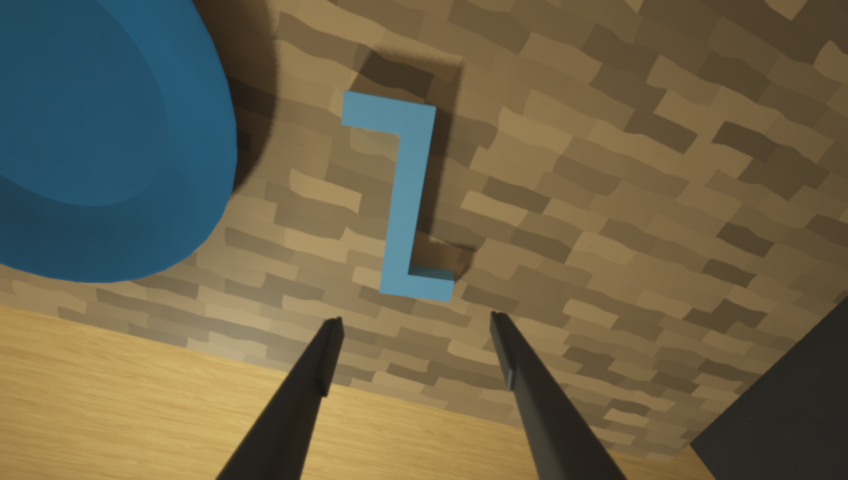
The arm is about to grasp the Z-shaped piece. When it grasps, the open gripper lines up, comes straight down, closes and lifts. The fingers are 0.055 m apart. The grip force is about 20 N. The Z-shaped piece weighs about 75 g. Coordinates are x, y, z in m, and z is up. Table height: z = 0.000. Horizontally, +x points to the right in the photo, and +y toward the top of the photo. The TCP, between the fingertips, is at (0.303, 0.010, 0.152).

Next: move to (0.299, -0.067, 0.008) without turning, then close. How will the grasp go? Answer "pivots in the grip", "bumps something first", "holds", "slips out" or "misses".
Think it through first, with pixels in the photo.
Open fingertips: (380, 287) and (443, 285)
Their height above the table: 0.008 m
Way in: a finger hits the Z-shaped piece at (446, 287).
Answer: bumps something first
